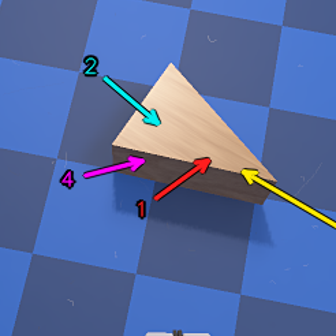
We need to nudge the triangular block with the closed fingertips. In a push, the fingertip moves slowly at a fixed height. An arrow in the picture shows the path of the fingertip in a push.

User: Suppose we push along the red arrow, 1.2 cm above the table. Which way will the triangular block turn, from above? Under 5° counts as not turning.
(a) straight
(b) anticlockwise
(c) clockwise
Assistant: b
